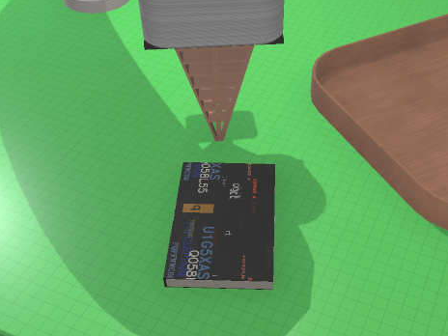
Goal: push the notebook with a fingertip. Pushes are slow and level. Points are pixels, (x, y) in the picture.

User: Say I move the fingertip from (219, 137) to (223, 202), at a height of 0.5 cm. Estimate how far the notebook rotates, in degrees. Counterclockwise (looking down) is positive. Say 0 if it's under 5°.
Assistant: 0

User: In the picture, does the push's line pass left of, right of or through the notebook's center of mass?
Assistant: Through it

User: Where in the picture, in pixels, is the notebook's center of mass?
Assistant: (224, 220)
